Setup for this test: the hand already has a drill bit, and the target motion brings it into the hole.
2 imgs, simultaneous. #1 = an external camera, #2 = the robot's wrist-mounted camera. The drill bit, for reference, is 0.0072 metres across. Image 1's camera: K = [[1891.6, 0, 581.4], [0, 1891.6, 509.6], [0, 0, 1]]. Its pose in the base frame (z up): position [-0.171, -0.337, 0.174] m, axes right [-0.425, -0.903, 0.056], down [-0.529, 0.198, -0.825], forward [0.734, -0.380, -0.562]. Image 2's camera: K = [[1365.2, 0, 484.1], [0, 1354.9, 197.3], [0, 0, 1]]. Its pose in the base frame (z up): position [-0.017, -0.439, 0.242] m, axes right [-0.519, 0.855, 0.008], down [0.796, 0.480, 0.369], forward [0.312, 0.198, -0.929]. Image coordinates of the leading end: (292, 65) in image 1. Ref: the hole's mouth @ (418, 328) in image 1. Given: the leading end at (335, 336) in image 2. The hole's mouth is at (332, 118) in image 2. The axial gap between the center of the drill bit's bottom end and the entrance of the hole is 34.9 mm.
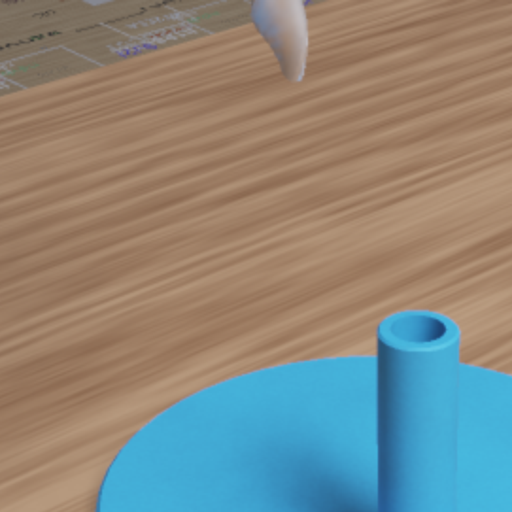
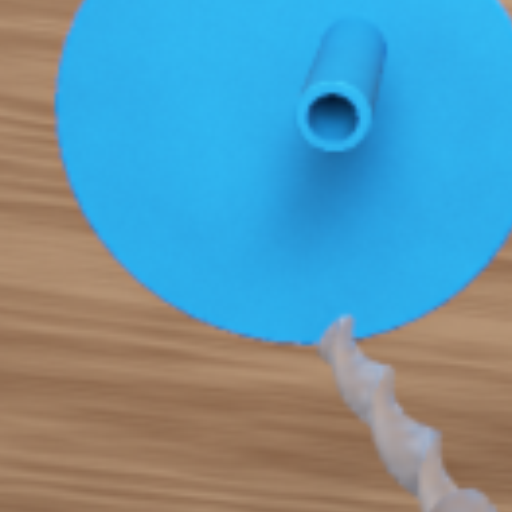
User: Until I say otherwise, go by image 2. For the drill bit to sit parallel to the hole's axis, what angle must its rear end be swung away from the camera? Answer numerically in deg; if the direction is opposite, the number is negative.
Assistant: 8.7

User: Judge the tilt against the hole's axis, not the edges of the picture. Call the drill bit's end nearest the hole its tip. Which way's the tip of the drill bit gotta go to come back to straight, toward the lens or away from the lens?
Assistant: Toward

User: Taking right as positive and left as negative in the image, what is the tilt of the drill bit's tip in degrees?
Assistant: -18.7°

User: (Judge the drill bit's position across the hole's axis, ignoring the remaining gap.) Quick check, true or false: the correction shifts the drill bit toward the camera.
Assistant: True

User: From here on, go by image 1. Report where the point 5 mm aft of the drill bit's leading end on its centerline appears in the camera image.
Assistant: (284, 36)

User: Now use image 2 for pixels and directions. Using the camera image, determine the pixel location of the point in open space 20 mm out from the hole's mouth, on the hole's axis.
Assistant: (319, 162)

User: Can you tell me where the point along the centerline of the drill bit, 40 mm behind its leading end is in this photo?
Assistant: (430, 476)

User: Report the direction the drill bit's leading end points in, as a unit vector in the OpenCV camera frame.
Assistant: [-0.35, -0.29, 0.89]

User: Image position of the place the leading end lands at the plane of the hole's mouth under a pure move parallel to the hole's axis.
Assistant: (355, 234)

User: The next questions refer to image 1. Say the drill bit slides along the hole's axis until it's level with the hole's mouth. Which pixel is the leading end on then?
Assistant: (299, 294)

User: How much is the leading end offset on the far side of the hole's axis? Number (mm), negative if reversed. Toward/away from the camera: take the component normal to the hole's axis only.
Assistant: 10.2

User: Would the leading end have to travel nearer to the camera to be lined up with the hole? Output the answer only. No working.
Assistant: yes

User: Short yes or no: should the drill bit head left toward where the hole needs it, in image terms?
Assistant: No
